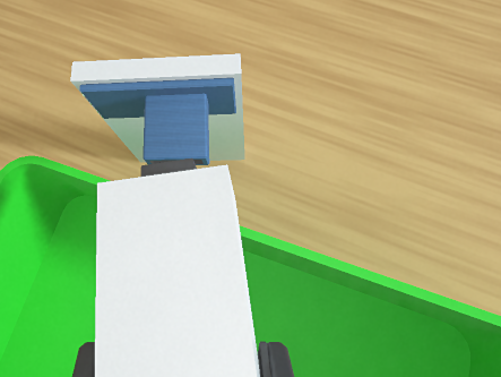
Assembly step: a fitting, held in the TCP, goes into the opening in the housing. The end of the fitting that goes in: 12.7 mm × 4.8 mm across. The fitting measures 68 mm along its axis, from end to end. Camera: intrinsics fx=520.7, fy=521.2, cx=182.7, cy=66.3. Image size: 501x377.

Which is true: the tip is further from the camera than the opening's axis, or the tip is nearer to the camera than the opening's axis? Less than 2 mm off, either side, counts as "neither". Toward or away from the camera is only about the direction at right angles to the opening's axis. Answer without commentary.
Nearer
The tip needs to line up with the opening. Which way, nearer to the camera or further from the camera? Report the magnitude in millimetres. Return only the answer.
Further, 11.7 mm
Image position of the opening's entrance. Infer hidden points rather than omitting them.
[176, 162]
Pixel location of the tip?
[168, 165]
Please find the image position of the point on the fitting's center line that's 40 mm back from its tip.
[182, 355]
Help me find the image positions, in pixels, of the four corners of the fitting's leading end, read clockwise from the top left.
[142, 165], [192, 158], [195, 165], [146, 172]
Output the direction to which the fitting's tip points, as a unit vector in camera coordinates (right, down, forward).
[-0.08, -0.82, 0.57]
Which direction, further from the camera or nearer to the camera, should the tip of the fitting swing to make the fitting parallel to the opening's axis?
Nearer
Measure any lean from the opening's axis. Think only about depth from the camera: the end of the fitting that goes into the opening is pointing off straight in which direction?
Away from the camera
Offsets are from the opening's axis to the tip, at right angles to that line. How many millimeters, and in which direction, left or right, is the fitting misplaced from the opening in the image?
2.0 mm, left
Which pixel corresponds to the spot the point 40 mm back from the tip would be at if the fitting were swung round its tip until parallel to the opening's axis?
[166, 356]
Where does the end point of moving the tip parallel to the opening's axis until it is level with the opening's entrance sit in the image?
[169, 151]
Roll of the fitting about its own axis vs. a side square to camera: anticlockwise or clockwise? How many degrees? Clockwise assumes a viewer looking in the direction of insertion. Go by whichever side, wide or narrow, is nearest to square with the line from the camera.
Anticlockwise, 9°
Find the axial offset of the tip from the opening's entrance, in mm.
3.4 mm
